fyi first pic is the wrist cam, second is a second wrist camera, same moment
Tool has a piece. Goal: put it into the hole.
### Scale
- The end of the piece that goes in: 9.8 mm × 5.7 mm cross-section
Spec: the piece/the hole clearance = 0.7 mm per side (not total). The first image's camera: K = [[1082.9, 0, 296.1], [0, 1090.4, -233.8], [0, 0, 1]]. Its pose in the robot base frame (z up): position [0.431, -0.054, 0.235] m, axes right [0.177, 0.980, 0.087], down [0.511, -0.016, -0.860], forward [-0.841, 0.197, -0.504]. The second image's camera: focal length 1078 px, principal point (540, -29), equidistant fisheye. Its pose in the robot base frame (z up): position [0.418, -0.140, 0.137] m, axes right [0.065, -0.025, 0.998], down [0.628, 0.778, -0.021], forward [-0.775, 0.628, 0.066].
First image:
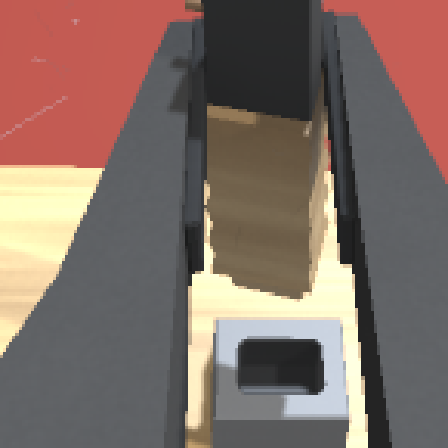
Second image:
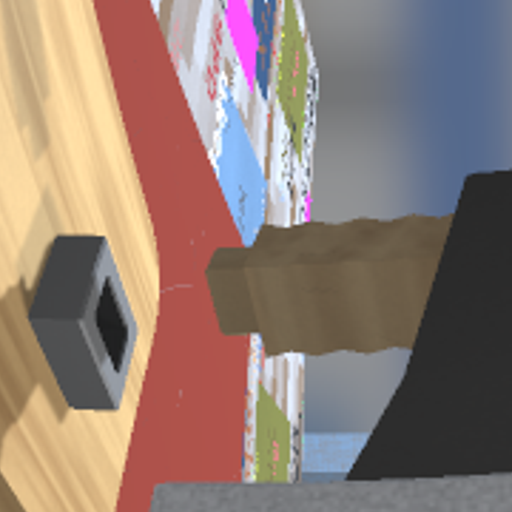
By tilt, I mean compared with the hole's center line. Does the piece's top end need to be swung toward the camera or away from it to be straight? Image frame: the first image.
The top end needs to be swung away from the camera.
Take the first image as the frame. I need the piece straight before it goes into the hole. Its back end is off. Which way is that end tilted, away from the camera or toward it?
Toward the camera.
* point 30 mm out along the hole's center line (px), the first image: (300, 220)
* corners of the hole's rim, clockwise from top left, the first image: (239, 340), (319, 340), (323, 392), (239, 392)
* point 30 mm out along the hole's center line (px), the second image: (350, 330)
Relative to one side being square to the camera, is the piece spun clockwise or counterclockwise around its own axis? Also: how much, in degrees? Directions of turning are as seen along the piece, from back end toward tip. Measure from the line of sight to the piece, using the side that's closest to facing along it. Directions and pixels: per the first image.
15.8° clockwise
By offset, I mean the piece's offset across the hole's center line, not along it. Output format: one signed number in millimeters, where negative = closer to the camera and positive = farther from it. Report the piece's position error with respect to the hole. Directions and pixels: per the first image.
3.9
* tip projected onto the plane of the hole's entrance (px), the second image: (115, 288)
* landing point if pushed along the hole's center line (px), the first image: (264, 335)
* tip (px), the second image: (218, 291)
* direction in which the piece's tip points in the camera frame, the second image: [-1.00, 0.09, 0.00]
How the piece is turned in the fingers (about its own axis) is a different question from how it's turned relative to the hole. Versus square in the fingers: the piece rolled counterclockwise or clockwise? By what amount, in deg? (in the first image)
15.8° clockwise
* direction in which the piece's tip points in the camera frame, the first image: [0.01, 0.85, 0.53]
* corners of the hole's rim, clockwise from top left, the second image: (107, 274), (129, 332), (118, 374), (95, 317)
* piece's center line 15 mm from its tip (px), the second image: (336, 286)
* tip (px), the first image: (271, 274)
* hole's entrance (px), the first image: (280, 366)
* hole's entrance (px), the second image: (112, 325)
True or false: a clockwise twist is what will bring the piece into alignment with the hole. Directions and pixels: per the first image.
False
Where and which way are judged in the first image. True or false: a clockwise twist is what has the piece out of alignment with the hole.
True
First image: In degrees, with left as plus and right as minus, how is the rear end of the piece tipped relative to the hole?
+5.3°
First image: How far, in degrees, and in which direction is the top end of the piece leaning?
5.3° to the left
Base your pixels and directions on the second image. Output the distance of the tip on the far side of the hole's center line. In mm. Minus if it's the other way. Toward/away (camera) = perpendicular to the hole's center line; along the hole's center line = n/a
+1.2
